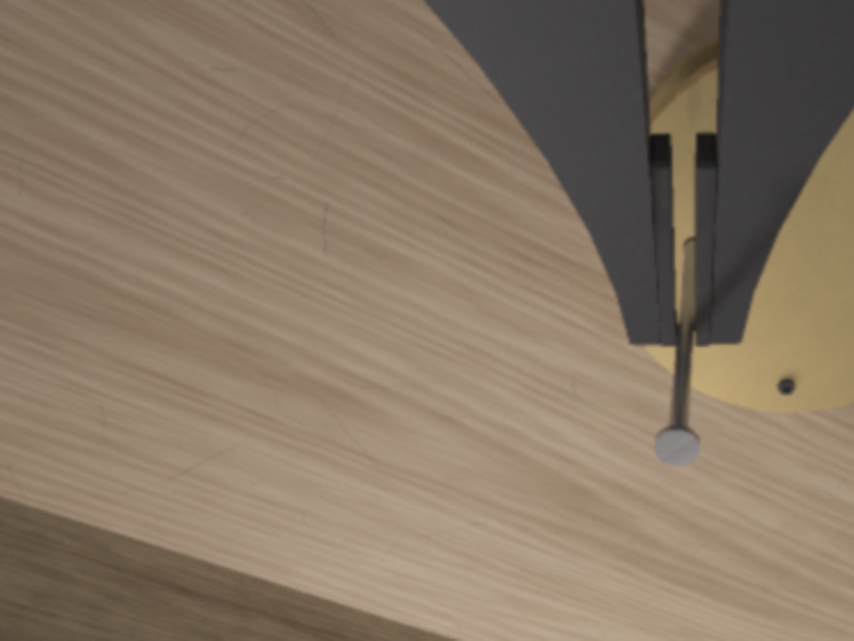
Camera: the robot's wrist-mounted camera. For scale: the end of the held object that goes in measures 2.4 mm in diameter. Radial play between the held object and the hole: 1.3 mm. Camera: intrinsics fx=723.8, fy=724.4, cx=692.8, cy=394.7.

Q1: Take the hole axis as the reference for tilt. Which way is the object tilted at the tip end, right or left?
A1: Right
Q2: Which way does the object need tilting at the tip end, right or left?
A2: Left
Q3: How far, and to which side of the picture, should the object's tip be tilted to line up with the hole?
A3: 1.7° to the left
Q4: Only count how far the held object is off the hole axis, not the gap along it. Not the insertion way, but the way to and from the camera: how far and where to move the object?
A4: 7.2 mm farther from the camera
